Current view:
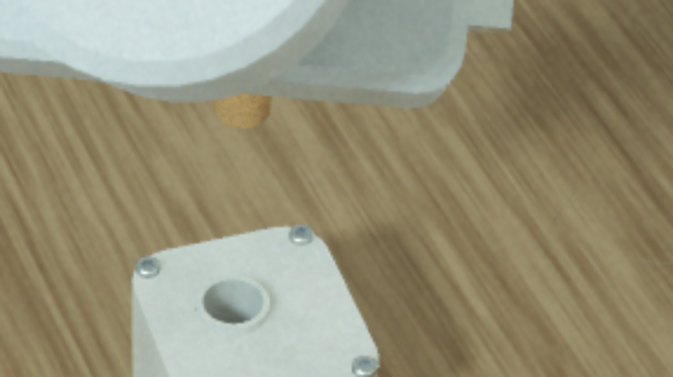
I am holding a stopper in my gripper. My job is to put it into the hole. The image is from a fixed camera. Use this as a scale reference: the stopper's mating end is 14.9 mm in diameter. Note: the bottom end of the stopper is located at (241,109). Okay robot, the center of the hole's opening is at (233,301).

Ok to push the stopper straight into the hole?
Yes. It's lined up and straight, so push it straight in.
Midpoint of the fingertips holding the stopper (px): (248,15)
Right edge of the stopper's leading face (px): (270,110)
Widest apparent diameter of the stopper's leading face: 57 px
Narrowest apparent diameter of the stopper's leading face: 38 px
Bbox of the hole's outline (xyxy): [202, 279, 263, 323]
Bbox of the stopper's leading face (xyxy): [213, 90, 270, 128]
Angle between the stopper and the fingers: 46°
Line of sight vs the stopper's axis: 49°
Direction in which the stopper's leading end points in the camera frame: [0.01, 0.63, 0.78]
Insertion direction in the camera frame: [0.01, 0.63, 0.78]
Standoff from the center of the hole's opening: 65.7 mm
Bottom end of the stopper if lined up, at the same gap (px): (242,108)
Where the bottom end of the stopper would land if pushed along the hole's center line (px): (232,302)
